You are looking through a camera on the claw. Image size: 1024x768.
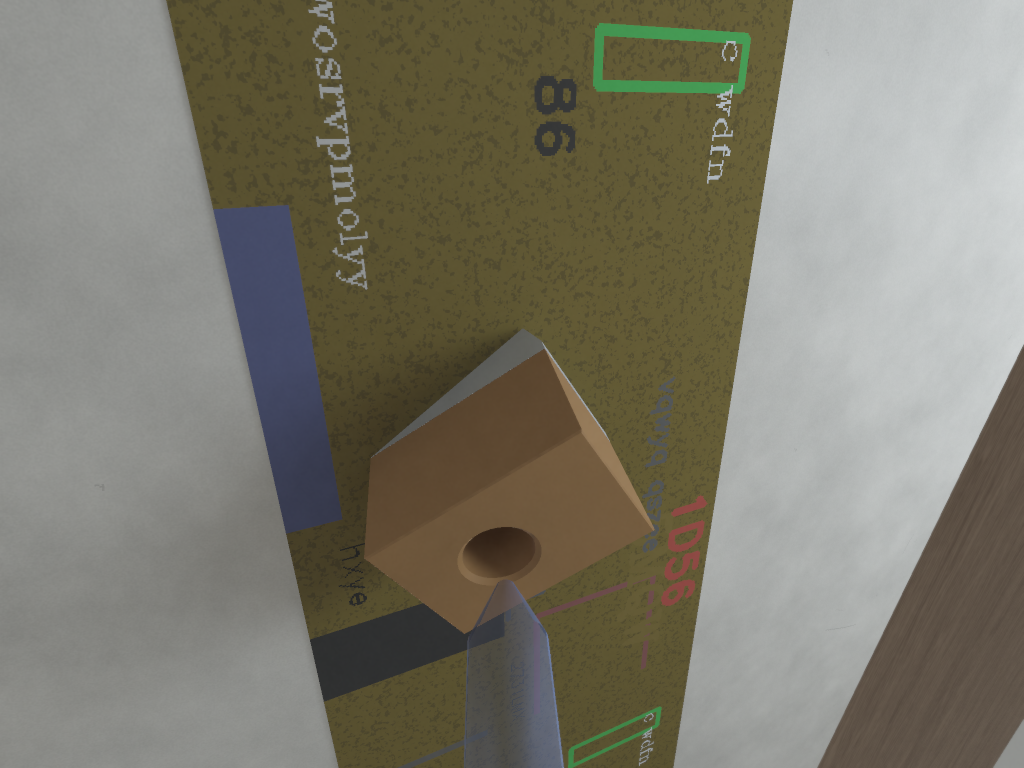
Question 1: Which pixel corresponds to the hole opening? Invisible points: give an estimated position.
(500, 557)

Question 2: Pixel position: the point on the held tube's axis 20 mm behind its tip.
(508, 644)

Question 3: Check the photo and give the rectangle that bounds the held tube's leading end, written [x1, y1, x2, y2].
[496, 579, 514, 592]

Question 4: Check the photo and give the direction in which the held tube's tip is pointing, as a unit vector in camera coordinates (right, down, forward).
[-0.05, -0.46, 0.89]

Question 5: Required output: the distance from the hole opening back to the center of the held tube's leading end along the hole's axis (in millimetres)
10

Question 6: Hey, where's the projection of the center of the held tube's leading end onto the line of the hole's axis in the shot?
(505, 584)

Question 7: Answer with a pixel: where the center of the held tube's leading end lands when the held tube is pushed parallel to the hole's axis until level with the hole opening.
(500, 558)

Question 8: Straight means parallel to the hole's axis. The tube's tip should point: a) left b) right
a

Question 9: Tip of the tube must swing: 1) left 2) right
1

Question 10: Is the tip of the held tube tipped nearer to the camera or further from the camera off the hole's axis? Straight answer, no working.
Further
